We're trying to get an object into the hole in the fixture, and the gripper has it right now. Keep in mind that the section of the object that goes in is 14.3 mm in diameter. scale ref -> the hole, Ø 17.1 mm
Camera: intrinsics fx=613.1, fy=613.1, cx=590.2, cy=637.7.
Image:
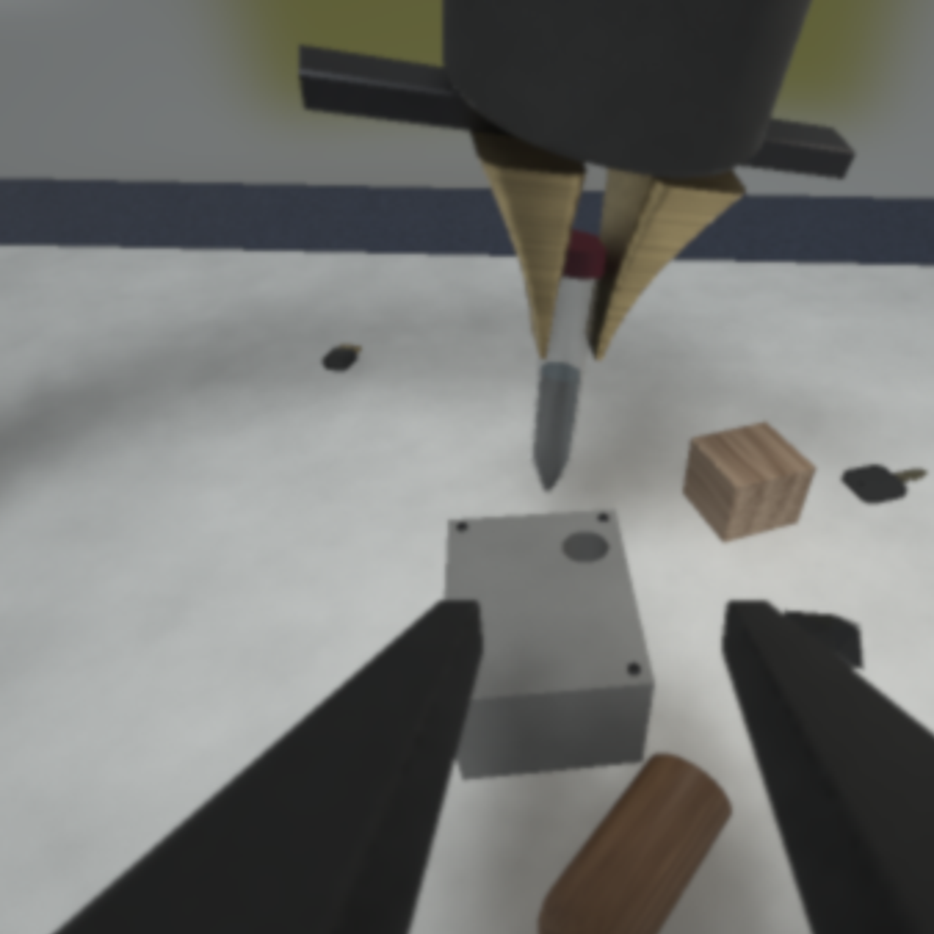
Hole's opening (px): [585, 546]
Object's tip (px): [547, 490]
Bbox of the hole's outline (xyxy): [561, 531, 608, 562]
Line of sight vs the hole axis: 48.9°
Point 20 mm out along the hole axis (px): [585, 501]
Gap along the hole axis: 16.6 mm
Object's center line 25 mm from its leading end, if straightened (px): [544, 425]
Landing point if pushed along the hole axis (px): [549, 527]
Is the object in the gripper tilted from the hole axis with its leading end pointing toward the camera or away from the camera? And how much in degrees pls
0.8° toward
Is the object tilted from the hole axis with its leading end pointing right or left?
Left
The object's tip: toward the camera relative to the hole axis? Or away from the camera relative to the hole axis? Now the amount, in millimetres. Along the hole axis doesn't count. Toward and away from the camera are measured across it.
11.3 mm away
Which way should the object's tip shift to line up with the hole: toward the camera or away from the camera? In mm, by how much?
11.3 mm toward
